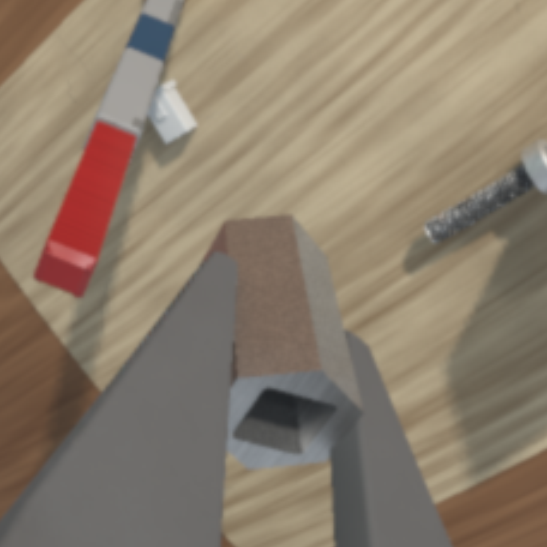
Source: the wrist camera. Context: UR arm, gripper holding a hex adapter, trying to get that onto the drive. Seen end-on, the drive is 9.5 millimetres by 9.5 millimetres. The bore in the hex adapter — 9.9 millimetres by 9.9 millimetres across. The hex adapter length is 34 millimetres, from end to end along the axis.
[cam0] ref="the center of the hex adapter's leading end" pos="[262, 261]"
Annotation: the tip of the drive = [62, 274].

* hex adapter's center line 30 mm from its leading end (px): [280, 400]
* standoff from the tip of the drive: 11.8 mm
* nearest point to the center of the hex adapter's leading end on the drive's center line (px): [47, 316]
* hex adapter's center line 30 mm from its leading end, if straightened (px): [256, 396]
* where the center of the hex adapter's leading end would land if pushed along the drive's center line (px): [263, 220]

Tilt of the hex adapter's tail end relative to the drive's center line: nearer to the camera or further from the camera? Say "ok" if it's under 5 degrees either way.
ok

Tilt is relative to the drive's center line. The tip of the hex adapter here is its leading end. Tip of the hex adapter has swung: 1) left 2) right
1

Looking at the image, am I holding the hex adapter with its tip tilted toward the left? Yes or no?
Yes

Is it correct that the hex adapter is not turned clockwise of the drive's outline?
No

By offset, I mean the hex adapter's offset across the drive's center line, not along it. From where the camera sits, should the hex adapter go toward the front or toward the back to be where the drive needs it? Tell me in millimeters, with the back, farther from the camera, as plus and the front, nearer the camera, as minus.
+20.2 mm

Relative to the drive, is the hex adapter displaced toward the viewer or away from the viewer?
Toward the viewer
